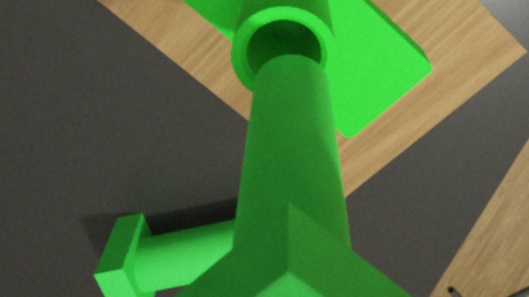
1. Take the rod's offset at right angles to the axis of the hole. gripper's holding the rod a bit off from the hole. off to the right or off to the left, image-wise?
to the right

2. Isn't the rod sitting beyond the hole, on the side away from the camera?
Yes

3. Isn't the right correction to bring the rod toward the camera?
Yes

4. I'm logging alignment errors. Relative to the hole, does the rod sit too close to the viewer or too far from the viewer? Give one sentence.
It sits too far from the viewer.
